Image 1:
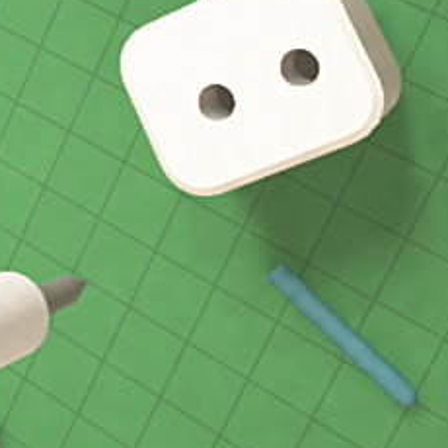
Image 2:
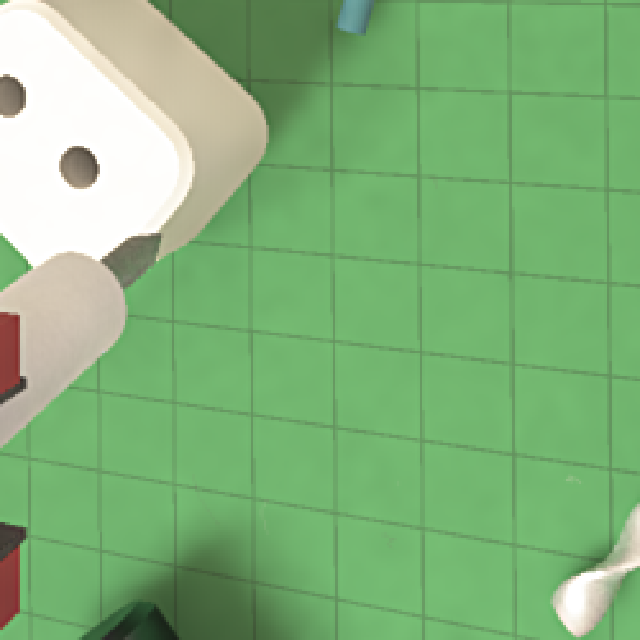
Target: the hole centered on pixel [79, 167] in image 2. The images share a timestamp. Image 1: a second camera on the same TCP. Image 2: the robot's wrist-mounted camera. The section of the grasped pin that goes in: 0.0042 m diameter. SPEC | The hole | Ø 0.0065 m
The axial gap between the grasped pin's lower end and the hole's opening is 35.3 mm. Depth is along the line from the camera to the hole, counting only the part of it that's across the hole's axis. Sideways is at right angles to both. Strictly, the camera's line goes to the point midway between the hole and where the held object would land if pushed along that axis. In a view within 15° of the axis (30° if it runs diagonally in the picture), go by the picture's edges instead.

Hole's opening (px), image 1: (216,102)
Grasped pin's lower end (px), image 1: (84,282)
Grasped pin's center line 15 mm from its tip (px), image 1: (38,302)
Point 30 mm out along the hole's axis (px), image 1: (170,122)
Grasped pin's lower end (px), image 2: (159,235)
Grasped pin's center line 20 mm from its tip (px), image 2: (89,293)
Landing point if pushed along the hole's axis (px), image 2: (255,185)
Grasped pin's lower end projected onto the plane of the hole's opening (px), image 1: (150,234)
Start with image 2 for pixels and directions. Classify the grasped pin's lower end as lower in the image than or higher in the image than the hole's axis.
Lower
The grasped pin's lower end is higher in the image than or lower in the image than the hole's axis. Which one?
Lower
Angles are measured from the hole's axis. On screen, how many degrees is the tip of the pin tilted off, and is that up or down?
5°, up
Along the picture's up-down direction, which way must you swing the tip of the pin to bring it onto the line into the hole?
Downward
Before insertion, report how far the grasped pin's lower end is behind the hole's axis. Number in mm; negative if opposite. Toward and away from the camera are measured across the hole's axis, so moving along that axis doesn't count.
-23.6
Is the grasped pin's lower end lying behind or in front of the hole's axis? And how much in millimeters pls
23.6 mm in front
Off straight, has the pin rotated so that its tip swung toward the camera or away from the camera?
Toward the camera
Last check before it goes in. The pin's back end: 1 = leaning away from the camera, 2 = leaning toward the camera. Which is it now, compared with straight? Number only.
1
